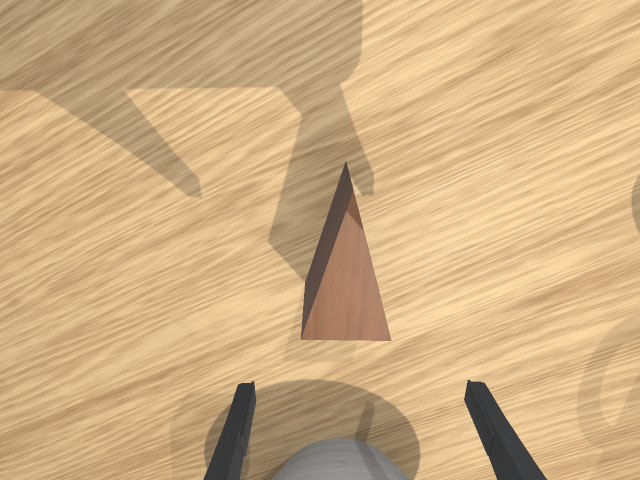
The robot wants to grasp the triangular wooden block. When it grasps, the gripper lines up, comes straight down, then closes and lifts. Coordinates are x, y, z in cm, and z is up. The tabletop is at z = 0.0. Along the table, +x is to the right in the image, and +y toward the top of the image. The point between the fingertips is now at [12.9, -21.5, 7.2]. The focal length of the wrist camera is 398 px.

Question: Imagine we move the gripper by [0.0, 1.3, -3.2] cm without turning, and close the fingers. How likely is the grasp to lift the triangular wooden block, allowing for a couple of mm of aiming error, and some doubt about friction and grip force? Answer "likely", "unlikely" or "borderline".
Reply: borderline

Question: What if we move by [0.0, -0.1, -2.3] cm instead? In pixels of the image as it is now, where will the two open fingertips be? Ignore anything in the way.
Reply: [265, 341] and [443, 340]

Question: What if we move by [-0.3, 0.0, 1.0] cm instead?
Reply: [237, 421] and [466, 419]

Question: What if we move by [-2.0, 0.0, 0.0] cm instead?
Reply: [185, 390] and [395, 389]

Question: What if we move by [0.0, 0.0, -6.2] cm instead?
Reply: [277, 281] and [417, 280]

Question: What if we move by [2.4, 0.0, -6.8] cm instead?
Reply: [333, 274] and [469, 272]

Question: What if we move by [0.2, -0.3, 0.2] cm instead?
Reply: [263, 405] and [475, 403]

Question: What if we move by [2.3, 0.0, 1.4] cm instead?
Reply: [336, 433] and [573, 432]
